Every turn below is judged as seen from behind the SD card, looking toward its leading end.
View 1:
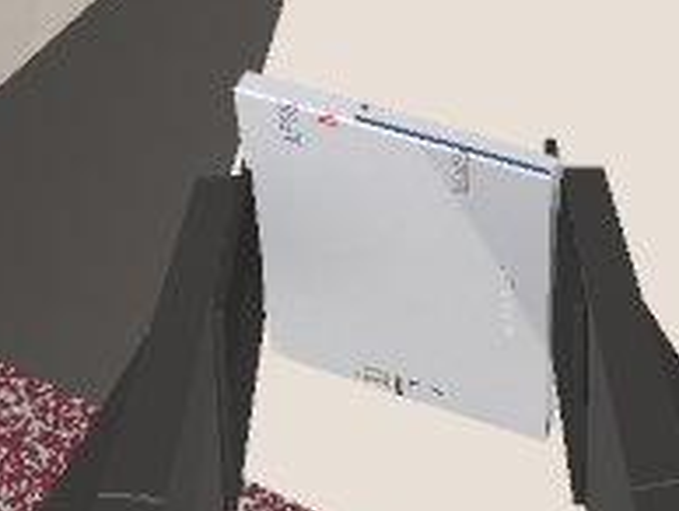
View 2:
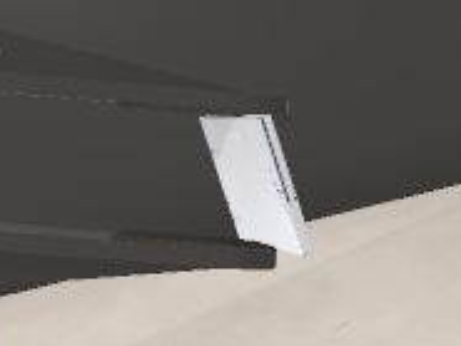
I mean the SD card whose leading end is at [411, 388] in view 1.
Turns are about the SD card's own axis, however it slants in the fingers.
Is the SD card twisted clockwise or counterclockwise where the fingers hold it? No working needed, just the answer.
clockwise
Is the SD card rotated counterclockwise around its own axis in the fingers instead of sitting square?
no
